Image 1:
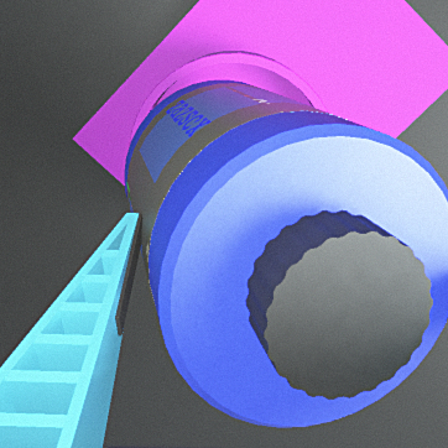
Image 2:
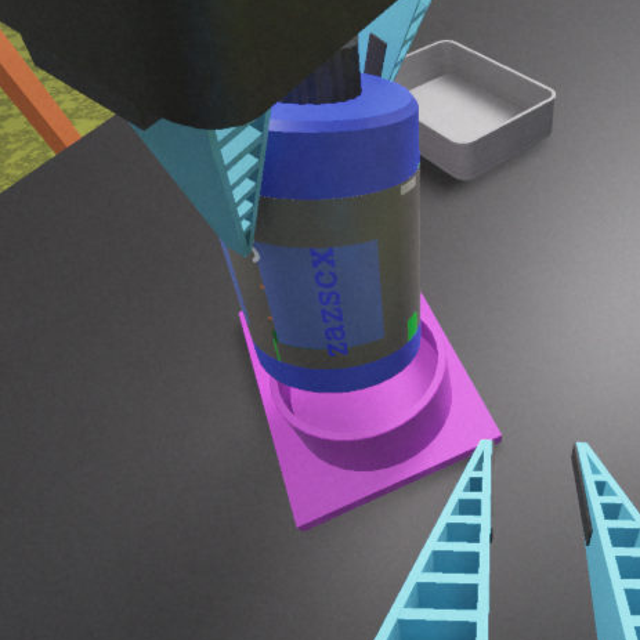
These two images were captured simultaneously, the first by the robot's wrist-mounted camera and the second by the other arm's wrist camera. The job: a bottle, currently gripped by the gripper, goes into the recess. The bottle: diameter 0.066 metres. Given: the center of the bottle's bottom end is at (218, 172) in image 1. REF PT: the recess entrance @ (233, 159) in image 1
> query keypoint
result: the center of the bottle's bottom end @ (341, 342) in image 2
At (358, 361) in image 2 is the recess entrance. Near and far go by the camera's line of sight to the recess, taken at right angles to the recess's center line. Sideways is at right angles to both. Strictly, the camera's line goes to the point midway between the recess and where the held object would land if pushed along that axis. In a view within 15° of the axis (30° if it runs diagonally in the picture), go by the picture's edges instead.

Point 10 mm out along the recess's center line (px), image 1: (232, 165)
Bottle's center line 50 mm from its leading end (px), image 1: (261, 219)
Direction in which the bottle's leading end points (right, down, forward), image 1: [-0.26, -0.22, 0.94]
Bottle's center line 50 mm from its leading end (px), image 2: (324, 229)
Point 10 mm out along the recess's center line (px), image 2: (352, 348)
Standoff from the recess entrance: 20.2 mm
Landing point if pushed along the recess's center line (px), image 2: (354, 369)
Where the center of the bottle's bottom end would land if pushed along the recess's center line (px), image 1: (220, 160)

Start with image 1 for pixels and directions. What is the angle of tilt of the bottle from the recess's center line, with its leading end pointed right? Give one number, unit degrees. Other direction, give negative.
-15.5

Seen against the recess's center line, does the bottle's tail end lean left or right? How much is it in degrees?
Right, 15.5°

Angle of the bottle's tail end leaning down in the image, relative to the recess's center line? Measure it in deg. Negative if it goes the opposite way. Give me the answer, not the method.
+1.2
